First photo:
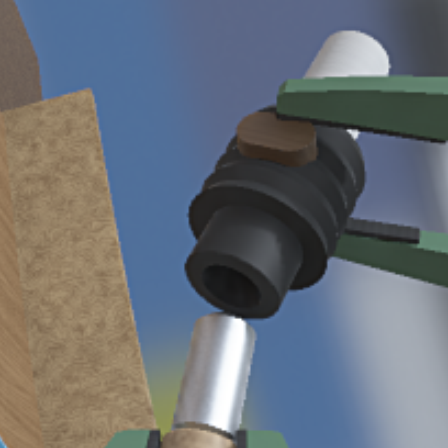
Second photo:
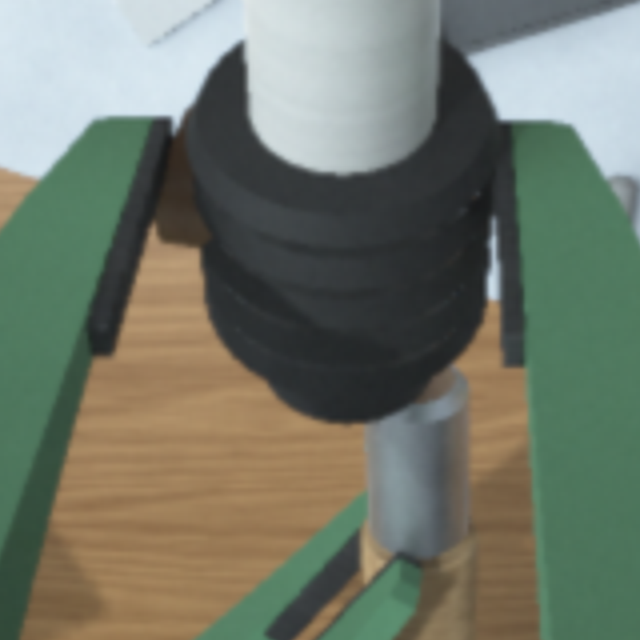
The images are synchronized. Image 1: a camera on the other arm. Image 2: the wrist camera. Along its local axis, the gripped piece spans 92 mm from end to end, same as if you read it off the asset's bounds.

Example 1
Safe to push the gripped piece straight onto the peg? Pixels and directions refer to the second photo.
Not yet. Tilt the gripped piece's back end 14 degrees away from the viewer, pivoting on its leading end. Shift the gripped piece 9 mm to the right. Then guide it straight on.
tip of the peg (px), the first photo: (226, 324)
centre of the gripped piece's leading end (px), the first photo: (231, 287)
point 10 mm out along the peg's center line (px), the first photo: (233, 290)
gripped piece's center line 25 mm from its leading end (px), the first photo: (271, 213)
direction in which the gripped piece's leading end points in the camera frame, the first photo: [-0.36, 0.72, -0.60]
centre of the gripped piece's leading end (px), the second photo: (347, 353)
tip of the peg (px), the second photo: (415, 378)
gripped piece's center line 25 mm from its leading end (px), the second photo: (345, 237)
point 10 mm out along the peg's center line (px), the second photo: (414, 323)
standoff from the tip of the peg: 5 mm
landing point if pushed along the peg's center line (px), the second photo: (349, 380)
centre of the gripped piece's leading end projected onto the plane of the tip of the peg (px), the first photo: (227, 304)
